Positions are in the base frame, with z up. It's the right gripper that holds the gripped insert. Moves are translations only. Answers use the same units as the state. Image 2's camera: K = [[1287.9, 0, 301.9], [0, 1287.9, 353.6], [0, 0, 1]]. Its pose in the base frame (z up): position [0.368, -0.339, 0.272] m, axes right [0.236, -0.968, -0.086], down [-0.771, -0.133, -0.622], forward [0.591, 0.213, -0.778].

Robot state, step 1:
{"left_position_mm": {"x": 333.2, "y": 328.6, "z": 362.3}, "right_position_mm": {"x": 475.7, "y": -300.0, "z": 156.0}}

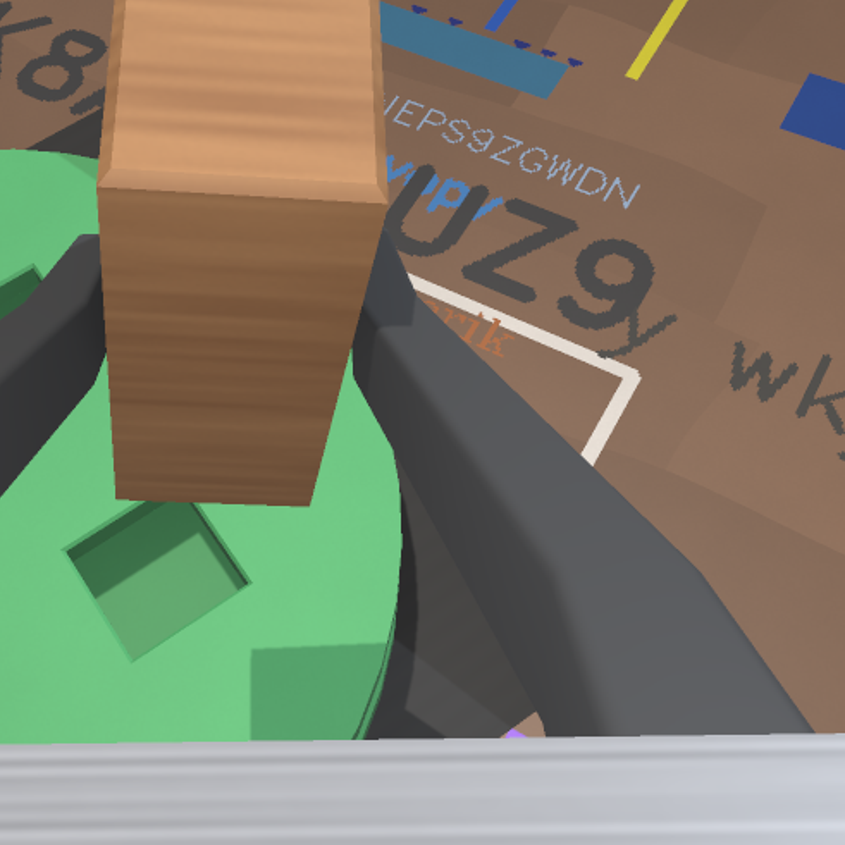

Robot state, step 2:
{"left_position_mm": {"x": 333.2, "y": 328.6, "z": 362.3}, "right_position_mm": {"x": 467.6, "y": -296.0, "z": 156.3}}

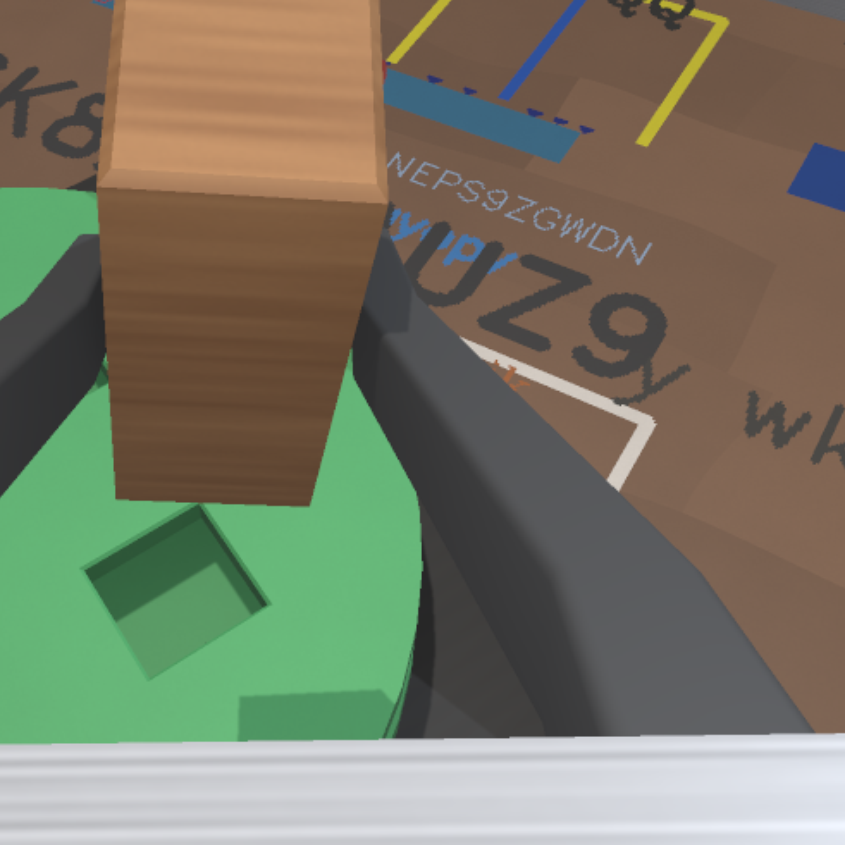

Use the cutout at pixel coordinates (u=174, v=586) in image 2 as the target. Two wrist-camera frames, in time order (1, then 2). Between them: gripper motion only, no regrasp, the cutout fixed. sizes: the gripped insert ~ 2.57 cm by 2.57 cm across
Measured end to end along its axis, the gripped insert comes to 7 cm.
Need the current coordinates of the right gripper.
{"x": 467.6, "y": -296.0, "z": 156.3}

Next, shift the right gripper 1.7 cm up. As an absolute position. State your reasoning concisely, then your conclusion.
Now at {"x": 467.6, "y": -296.0, "z": 156.3}
Move by {"x": 0.0, "y": 0.0, "z": 17.0}
x: 467.6 + 0.0 = 467.6
y: -296.0 + 0.0 = -296.0
z: 156.3 + 17.0 = 173.3
=> {"x": 467.6, "y": -296.0, "z": 173.3}

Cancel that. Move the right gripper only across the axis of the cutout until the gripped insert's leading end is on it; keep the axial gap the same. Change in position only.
{"x": 8.5, "y": 18.3, "z": 2.1}

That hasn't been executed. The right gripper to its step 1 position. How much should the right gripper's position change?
{"x": 8.1, "y": -4.0, "z": -0.3}
